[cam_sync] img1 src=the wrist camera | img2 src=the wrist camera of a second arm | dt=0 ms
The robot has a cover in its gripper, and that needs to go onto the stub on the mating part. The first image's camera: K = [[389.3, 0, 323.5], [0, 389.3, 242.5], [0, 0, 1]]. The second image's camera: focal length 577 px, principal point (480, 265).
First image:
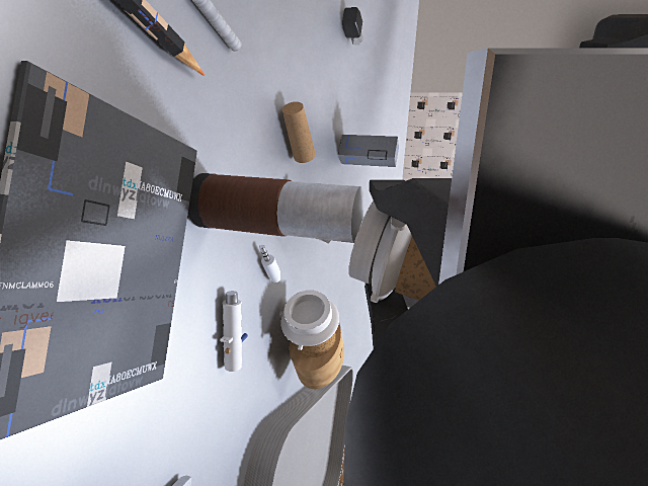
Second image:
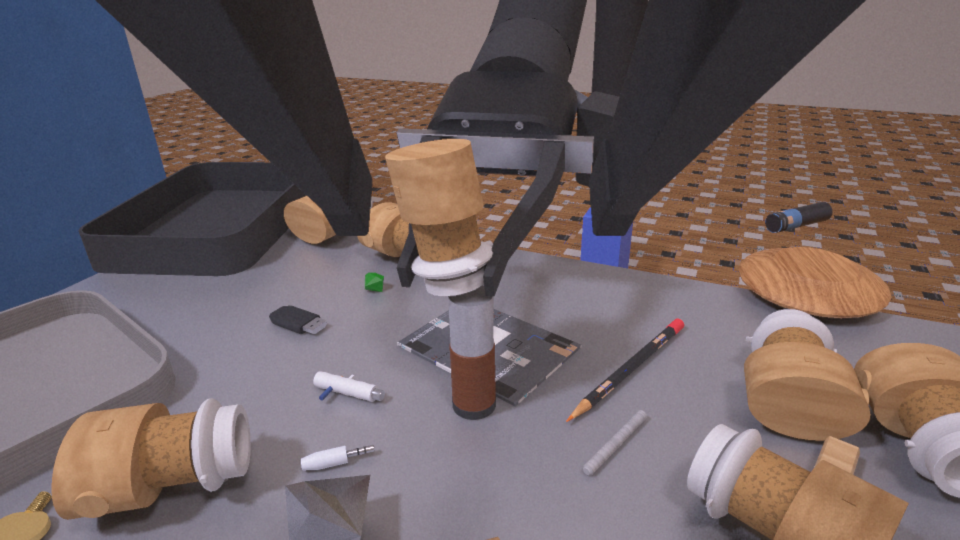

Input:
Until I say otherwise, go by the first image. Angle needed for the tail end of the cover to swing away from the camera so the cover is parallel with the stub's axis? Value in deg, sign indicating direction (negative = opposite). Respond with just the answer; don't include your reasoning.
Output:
0
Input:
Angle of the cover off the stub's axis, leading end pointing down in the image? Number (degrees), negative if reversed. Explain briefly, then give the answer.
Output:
Leading end at (364, 237)
20 mm back along its center line: (412, 254)
If it were straight, that would be at (415, 243)
The difference has a component of 11.0 px down in the image
At about 2.6 px/mm, that's 11.0 / 2.6 = 4.2 mm
Its tail end leans asin(4.2 / 20) = 12° that way, so its leading end points up in the image
=> -12
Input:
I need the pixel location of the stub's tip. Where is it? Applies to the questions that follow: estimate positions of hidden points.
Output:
(358, 215)
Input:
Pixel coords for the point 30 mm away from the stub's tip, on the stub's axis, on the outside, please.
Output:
(434, 222)
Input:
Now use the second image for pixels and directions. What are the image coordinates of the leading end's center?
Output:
(458, 282)
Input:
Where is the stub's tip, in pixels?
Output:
(470, 294)
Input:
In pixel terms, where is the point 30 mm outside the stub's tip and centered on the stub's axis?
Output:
(468, 241)
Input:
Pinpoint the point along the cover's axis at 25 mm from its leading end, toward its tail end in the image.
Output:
(447, 237)
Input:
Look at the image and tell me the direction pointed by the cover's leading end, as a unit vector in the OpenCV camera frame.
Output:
[0.20, 0.92, 0.35]
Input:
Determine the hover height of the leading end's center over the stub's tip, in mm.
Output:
3.7
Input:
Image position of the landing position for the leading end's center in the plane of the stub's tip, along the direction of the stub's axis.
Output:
(458, 288)
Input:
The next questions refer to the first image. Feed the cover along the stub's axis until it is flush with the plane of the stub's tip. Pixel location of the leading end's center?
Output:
(354, 236)
